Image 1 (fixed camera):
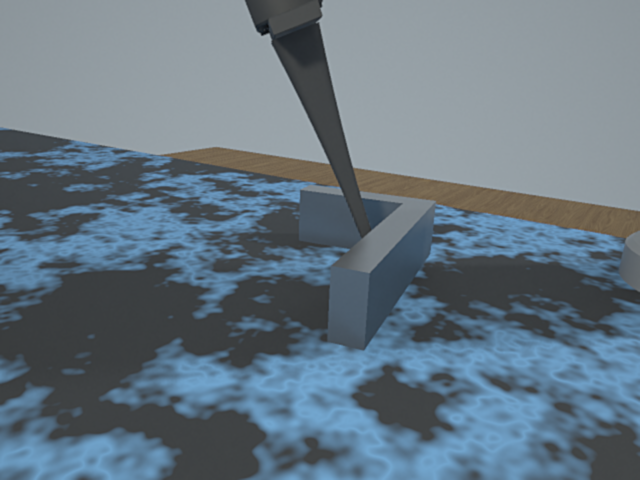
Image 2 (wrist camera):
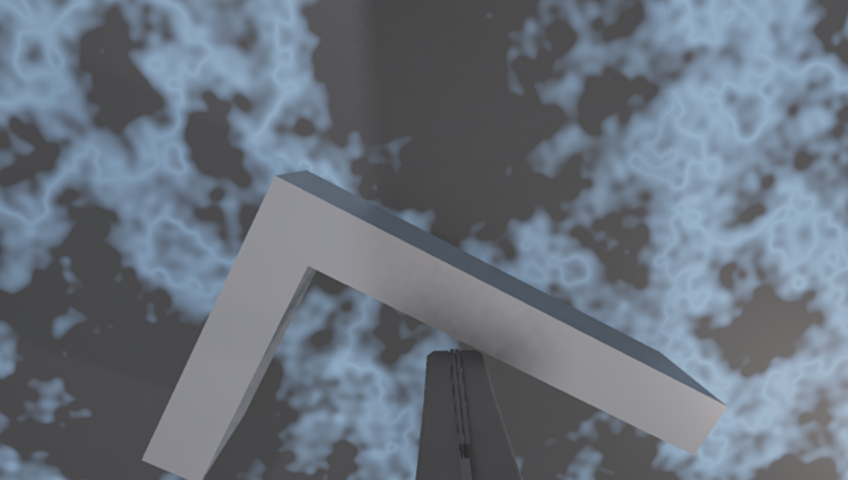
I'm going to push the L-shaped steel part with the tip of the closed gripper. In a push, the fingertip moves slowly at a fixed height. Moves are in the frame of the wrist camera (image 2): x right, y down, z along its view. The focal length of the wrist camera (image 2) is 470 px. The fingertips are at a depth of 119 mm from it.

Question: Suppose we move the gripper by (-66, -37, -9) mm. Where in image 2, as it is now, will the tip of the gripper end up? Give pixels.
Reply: (175, 206)

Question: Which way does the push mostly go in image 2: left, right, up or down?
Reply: left

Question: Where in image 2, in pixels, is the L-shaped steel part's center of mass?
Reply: (405, 316)

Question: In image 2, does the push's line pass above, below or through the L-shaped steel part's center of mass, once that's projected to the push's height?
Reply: Through it

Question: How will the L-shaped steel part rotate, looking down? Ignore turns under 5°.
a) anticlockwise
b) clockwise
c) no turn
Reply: c

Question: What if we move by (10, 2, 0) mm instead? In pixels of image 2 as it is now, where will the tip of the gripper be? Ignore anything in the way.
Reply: (492, 362)
